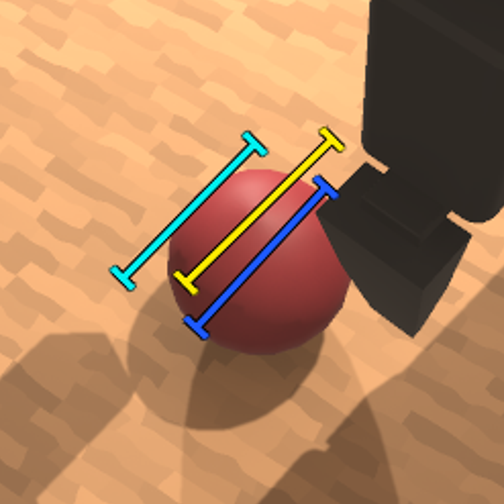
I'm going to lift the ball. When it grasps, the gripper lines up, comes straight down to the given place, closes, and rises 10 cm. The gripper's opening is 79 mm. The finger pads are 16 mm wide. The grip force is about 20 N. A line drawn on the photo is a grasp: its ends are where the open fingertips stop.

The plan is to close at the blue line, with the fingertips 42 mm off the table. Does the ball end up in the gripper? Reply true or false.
true
